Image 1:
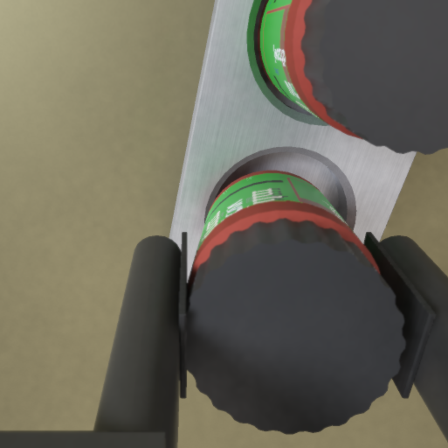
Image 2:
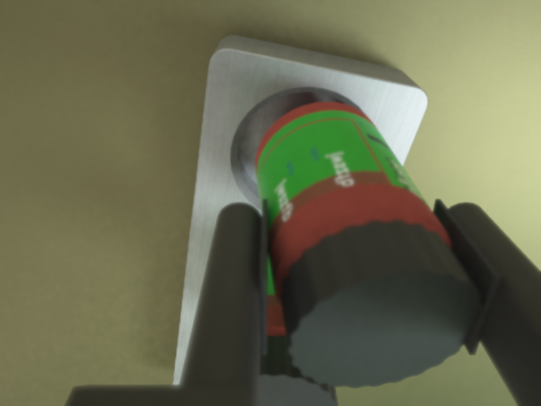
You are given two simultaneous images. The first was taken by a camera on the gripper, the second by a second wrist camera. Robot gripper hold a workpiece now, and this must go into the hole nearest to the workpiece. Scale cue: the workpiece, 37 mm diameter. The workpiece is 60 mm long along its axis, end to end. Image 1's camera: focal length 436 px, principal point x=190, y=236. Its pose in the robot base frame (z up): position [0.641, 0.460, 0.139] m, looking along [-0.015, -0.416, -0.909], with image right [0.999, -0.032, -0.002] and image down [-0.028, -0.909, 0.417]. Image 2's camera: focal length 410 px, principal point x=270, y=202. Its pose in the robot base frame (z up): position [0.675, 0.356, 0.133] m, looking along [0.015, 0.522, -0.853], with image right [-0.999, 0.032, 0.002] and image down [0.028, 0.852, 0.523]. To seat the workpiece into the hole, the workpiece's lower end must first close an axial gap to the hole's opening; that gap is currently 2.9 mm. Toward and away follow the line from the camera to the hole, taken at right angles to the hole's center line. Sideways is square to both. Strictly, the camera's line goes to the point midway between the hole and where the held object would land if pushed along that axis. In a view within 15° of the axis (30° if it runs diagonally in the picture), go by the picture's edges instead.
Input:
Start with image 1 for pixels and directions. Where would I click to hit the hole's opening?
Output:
x=279, y=221
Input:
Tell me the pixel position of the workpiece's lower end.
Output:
x=268, y=232
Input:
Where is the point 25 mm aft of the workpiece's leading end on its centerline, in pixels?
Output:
x=274, y=263
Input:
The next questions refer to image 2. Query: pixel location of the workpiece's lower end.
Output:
x=317, y=157
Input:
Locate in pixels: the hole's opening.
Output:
x=303, y=160
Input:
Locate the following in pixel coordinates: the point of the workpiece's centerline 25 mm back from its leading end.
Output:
x=337, y=211
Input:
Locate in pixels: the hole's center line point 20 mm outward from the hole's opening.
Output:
x=309, y=193
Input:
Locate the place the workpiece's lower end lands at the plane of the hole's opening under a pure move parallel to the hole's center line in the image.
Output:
x=316, y=153
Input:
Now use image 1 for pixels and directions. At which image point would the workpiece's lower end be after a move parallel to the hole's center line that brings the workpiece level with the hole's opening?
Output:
x=267, y=228
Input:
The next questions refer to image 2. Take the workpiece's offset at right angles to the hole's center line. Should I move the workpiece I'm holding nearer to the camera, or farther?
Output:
I should move it farther.
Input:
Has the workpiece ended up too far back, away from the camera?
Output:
No
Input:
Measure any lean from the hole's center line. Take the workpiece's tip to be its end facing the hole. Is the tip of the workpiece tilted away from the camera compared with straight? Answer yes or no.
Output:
no
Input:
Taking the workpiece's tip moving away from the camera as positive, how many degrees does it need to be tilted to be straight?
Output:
8.2°
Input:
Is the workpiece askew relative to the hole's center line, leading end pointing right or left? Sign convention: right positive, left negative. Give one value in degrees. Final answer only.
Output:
-4.8
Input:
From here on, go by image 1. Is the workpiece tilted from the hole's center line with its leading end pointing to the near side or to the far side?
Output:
Far side
